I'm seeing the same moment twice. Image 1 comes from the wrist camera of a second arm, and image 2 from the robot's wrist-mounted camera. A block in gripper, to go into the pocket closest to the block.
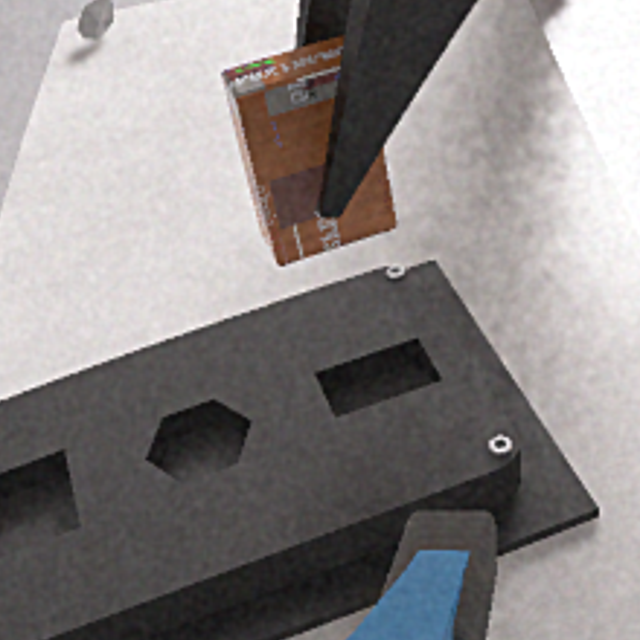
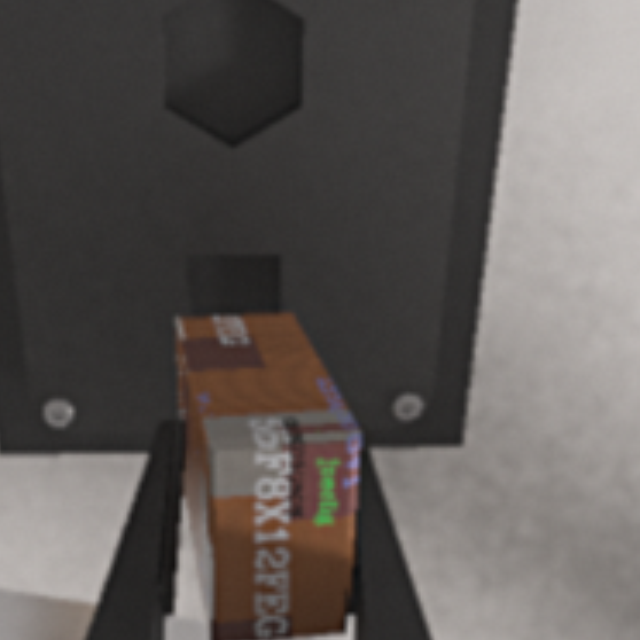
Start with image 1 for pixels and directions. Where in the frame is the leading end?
(328, 232)

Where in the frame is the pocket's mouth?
(377, 376)

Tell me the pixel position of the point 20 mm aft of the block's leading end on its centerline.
(311, 153)

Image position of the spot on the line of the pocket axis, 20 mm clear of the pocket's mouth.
(366, 317)

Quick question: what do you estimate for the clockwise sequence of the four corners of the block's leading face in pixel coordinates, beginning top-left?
(266, 235), (372, 201), (393, 229), (281, 266)

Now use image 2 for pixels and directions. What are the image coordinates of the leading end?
(234, 401)

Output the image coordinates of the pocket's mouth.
(234, 325)

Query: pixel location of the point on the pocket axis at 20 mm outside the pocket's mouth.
(237, 363)

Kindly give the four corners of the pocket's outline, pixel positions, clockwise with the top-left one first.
(187, 254), (280, 253), (278, 390), (192, 391)

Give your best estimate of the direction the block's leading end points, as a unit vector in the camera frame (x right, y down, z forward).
[-0.16, -0.47, 0.87]

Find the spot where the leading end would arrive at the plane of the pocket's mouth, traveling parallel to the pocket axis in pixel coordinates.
(228, 298)

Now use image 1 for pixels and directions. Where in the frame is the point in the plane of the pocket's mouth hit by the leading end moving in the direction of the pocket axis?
(358, 386)

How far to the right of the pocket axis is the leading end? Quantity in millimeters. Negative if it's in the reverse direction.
-5.2

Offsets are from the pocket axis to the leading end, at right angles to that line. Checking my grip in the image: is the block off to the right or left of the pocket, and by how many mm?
Left, 5.2 mm

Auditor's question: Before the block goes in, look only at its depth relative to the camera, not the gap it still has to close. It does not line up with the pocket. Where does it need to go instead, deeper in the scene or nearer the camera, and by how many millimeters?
Deeper in the scene, 2.4 mm

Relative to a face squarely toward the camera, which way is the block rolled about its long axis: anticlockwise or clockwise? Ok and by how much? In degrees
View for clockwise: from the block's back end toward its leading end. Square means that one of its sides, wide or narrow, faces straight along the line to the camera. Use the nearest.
Anticlockwise, 9°

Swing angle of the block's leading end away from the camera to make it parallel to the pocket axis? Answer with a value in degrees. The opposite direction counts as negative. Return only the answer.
+6

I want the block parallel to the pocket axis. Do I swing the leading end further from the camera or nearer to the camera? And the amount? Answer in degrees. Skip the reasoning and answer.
Further, 6°

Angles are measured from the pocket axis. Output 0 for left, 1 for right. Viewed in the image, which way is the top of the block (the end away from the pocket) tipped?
0

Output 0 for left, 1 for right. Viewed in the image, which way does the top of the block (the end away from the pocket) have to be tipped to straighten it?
1

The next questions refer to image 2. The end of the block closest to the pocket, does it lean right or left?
It leans left.
